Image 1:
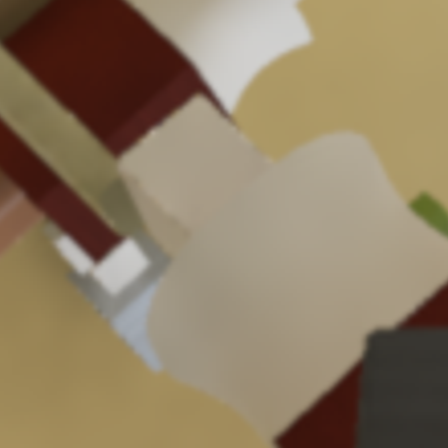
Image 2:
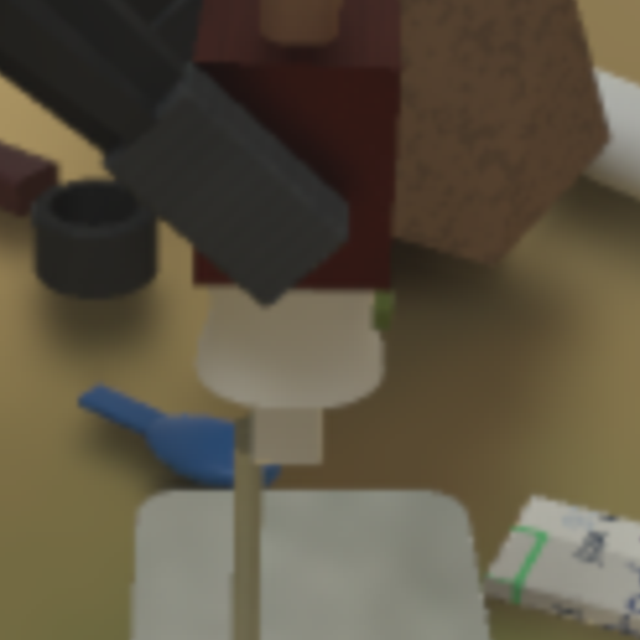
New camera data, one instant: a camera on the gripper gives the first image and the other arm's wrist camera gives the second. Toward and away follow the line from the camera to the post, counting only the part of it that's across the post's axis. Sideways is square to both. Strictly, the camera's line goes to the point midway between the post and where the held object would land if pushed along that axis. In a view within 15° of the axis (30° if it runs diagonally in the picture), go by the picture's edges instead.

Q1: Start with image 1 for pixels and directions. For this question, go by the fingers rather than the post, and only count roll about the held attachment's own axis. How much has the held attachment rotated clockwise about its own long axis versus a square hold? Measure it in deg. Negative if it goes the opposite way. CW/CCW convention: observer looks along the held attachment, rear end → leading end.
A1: 0

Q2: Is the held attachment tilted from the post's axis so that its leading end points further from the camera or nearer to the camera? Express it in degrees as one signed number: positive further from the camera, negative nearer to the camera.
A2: 0

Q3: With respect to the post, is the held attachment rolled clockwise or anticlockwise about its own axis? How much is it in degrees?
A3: 4° clockwise

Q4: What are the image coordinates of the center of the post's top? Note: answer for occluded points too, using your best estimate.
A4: (126,206)

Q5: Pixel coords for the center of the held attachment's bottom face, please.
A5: (174,166)

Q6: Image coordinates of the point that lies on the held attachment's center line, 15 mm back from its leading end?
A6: (308,296)

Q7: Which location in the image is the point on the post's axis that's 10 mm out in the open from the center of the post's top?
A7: (214,293)

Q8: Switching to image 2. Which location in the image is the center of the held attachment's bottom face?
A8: (287,434)

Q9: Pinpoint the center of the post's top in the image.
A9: (248,435)

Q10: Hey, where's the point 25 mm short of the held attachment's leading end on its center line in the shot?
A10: (293,242)

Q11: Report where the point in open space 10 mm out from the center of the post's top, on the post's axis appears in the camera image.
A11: (249,361)

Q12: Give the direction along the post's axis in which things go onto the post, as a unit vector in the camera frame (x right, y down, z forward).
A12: [-0.02, 0.82, 0.57]

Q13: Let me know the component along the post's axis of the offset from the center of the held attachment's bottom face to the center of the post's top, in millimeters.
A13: 0

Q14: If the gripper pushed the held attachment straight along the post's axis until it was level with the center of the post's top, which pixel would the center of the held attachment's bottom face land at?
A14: (287,435)

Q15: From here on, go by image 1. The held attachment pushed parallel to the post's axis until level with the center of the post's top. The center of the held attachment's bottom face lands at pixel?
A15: (173,165)
